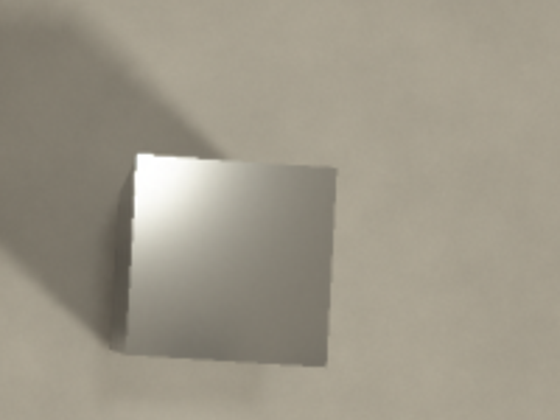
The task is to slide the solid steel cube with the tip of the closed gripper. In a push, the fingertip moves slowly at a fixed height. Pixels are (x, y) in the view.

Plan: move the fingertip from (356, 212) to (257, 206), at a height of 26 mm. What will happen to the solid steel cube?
It slides, and turns counterclockwise by about 15° (seen from above).
